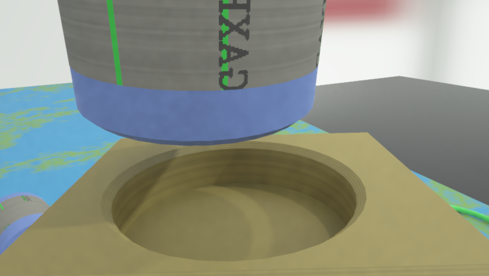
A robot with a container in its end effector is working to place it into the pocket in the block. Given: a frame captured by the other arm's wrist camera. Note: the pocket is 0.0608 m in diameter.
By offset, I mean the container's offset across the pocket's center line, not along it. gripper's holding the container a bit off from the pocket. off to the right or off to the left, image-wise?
to the left
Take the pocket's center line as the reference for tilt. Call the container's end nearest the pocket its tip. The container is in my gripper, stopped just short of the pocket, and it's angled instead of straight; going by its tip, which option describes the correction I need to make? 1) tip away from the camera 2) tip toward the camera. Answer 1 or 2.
2
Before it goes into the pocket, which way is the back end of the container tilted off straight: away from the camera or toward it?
The back end is tilted 8° toward the camera.
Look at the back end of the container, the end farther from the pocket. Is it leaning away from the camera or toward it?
Toward it
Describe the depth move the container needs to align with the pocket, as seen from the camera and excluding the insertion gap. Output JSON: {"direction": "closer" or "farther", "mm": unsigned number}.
{"direction": "closer", "mm": 9.6}
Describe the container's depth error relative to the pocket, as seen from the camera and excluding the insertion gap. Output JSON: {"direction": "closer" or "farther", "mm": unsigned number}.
{"direction": "farther", "mm": 9.6}
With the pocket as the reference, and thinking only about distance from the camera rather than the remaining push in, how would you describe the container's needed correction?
Closer to the camera
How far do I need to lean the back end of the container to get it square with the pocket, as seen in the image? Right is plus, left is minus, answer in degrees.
-2°
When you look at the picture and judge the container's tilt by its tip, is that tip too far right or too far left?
The tip is too far left.
